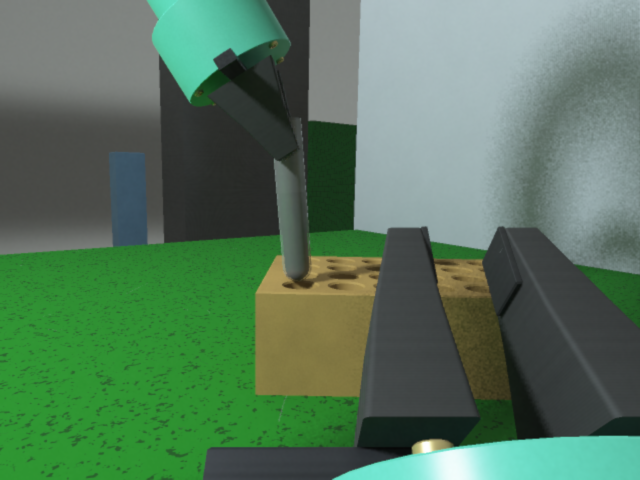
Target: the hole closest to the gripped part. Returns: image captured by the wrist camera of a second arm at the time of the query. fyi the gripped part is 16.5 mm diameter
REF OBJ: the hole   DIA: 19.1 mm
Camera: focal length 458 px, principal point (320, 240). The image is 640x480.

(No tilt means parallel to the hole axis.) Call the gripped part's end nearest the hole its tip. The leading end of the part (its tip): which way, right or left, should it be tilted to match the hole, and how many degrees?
Left, 5°
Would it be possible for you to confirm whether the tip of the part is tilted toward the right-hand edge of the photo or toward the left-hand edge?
It is tilted toward the right-hand edge.
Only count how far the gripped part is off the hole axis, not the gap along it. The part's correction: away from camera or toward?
Toward the camera.
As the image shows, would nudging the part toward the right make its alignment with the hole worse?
No
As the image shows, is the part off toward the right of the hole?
No
